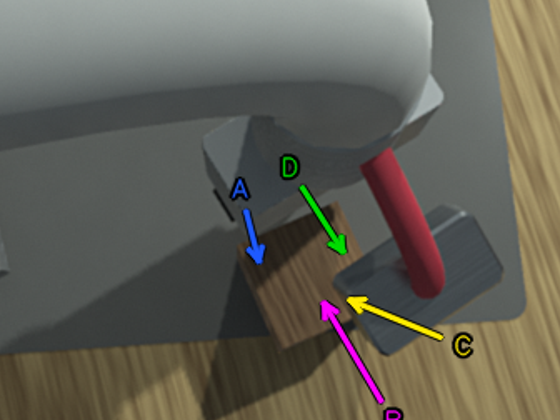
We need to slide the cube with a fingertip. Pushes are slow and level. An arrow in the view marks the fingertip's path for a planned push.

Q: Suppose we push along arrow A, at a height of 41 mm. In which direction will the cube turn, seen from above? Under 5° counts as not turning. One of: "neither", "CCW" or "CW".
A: CCW

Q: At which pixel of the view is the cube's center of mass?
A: [307, 279]

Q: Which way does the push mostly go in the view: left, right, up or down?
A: down

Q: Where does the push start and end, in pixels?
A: From [246, 211] to [258, 261]
